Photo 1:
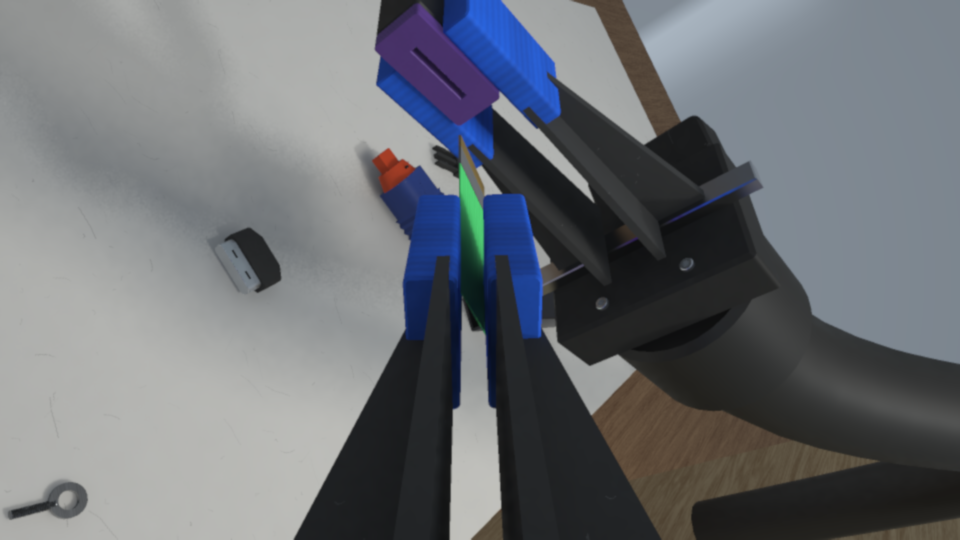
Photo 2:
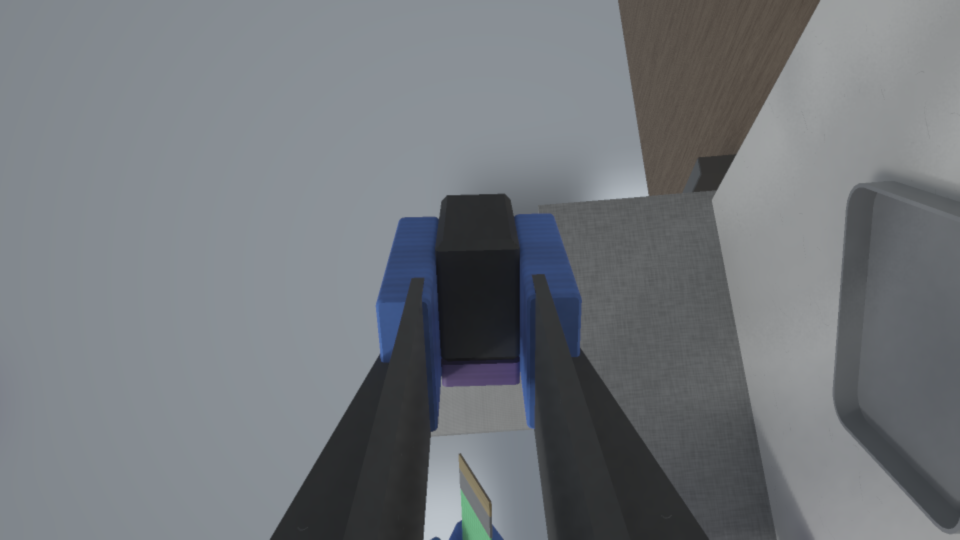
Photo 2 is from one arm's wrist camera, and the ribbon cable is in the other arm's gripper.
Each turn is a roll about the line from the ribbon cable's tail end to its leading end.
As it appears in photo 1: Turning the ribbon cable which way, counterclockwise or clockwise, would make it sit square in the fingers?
clockwise

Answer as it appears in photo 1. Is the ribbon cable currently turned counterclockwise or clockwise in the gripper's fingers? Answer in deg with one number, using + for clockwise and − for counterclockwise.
-18

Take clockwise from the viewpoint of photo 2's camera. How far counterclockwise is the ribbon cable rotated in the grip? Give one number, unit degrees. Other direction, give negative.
-18

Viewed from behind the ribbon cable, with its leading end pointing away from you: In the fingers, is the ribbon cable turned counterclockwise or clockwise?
counterclockwise
